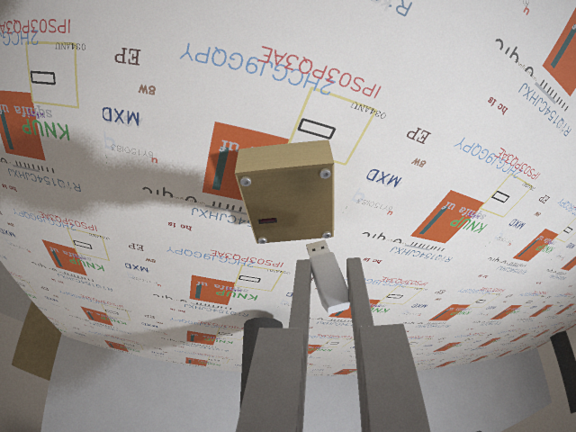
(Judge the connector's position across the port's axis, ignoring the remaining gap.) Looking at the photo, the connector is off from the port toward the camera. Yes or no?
Yes
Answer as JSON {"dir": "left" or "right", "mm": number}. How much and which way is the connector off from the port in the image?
{"dir": "right", "mm": 29.6}
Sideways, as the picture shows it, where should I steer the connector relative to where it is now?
Further left
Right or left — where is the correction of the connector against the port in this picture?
Left
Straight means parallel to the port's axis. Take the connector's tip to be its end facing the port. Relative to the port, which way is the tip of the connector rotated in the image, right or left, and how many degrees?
Left, 10 degrees
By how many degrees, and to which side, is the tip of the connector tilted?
10° to the left
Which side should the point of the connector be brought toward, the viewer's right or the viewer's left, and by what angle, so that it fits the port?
The viewer's right, 10°
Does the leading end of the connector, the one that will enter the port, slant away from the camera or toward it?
away
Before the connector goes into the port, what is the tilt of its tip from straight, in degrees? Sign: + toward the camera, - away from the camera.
-5°
